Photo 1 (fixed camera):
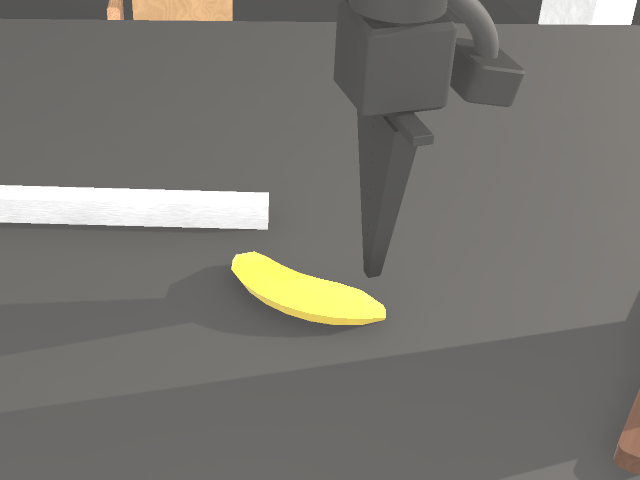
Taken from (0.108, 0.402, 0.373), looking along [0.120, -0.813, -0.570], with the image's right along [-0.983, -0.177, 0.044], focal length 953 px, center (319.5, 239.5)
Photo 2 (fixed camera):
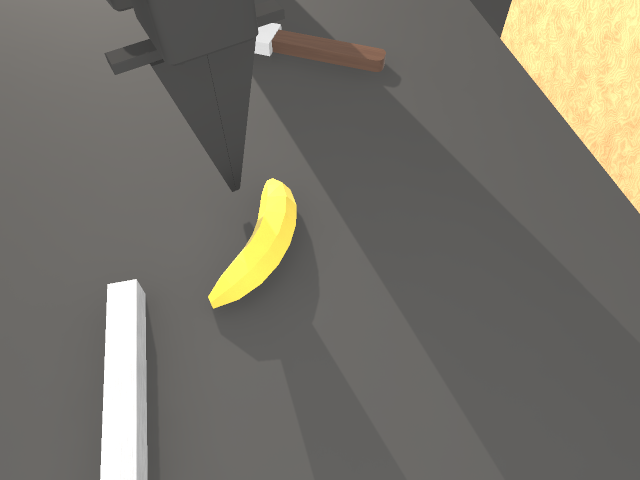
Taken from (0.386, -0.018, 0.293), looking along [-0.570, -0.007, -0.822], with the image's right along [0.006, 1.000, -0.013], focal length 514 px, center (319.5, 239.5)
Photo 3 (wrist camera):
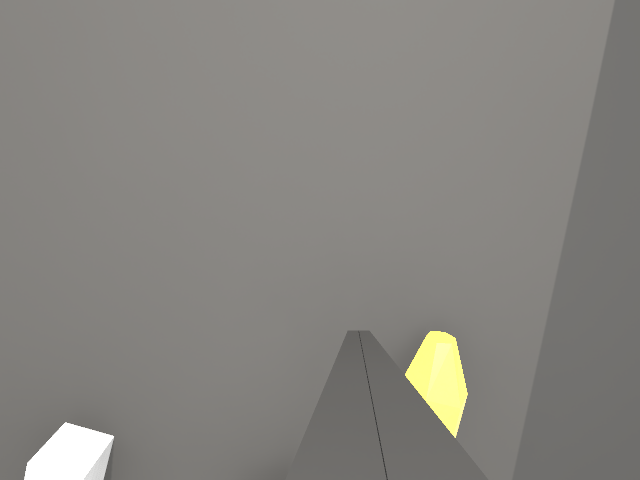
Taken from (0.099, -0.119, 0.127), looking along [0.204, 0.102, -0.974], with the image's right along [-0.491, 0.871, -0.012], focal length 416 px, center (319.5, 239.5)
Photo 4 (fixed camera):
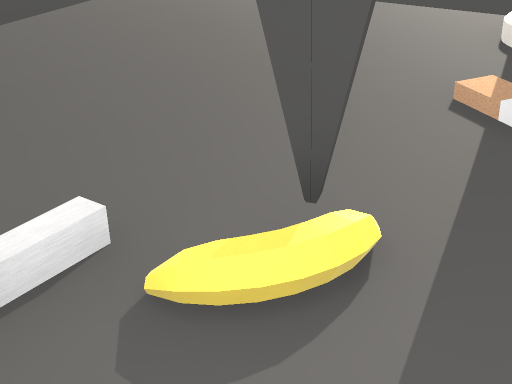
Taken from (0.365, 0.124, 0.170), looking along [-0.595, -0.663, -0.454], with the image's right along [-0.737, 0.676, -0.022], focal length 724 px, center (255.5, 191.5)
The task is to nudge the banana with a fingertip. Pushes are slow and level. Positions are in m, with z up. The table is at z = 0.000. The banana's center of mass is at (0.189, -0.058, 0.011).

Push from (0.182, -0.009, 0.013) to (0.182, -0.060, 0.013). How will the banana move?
It slides, and turns counterclockwise by about 20° (seen from above).
